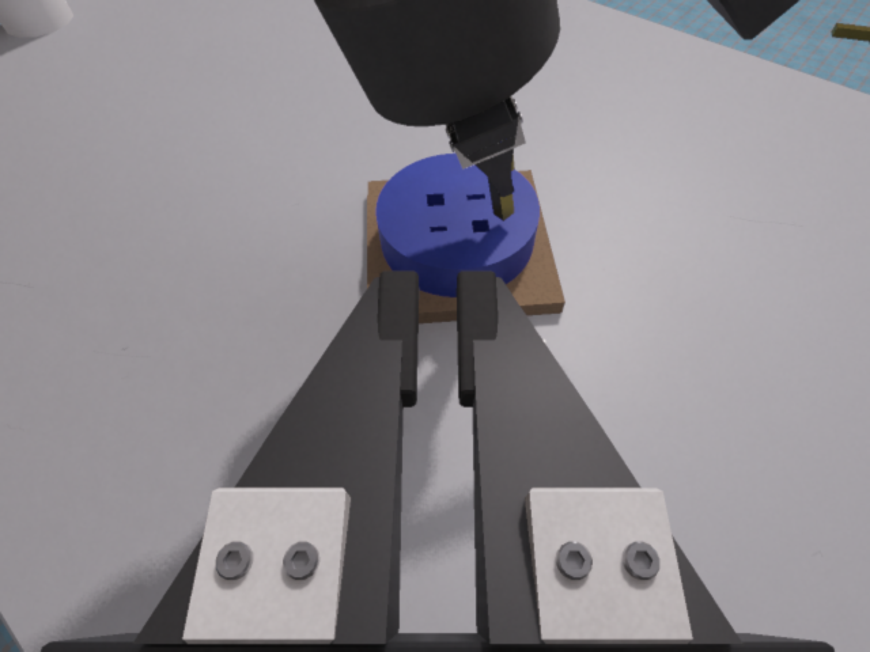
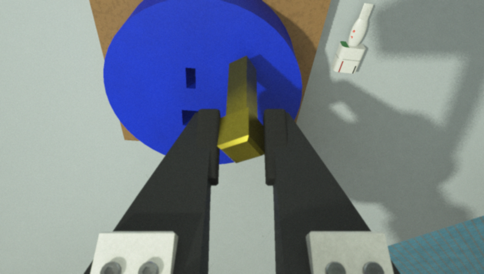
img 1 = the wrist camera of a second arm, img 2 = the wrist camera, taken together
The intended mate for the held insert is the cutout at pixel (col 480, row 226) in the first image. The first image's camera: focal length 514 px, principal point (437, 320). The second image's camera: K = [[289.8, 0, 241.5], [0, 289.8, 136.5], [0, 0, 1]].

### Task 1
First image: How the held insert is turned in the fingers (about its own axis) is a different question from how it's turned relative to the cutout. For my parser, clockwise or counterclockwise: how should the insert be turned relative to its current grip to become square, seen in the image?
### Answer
clockwise

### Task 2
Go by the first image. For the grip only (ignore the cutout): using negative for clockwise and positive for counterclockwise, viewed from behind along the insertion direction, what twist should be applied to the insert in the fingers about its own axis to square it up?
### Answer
-30°

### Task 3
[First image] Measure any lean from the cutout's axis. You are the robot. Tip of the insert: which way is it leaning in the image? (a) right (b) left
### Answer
a

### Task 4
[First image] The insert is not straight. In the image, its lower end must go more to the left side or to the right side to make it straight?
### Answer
left

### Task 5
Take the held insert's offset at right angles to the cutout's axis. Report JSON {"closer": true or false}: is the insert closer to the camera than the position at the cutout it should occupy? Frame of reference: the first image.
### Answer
{"closer": false}

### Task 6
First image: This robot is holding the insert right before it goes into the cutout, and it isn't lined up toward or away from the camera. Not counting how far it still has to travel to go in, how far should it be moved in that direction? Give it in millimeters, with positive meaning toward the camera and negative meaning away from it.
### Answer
+2.7 mm

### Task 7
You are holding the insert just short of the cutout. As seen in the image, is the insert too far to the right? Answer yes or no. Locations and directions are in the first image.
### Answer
Yes

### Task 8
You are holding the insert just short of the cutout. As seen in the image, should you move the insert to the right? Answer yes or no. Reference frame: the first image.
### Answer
No

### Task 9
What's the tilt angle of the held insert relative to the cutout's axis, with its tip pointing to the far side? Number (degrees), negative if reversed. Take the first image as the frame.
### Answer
2

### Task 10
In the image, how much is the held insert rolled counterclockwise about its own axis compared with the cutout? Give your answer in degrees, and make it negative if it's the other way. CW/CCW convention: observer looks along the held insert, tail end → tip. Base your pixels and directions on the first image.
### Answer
35

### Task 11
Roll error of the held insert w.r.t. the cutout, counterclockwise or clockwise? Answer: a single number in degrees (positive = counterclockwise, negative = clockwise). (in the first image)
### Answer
35
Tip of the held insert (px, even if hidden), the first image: (504, 214)
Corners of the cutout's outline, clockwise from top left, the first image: (471, 220), (488, 219), (490, 231), (473, 232)
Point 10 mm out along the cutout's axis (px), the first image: (481, 211)
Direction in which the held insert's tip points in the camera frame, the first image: [0.20, 0.53, 0.82]
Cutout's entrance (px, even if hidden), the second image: (241, 82)
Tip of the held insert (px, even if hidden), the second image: (242, 65)
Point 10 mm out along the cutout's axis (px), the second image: (241, 95)
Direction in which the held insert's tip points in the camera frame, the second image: [0.01, -0.79, 0.61]
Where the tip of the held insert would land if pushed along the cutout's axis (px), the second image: (242, 57)
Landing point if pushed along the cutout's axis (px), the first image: (502, 223)
